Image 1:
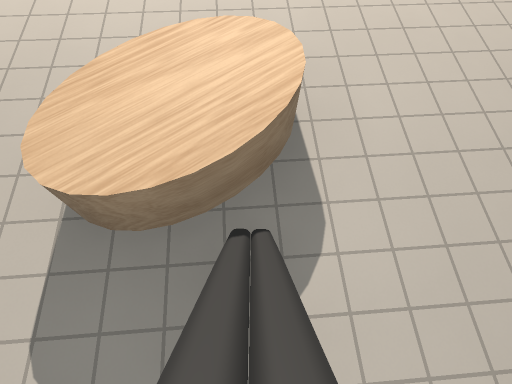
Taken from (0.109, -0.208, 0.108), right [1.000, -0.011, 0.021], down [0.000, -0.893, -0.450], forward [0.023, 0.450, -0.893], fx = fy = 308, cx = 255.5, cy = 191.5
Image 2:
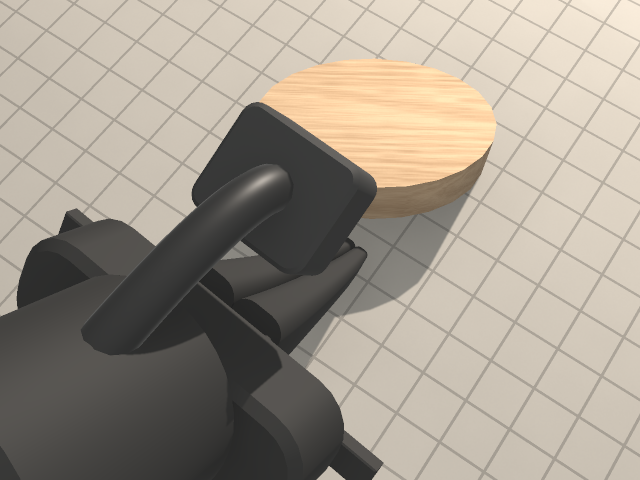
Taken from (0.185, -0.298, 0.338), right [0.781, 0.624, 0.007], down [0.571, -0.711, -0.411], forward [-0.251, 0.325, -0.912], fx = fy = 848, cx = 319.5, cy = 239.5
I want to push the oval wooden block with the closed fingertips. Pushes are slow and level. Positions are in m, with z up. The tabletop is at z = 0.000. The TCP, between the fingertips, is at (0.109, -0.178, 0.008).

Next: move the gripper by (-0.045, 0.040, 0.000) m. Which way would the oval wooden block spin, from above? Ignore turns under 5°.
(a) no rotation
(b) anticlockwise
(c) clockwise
c
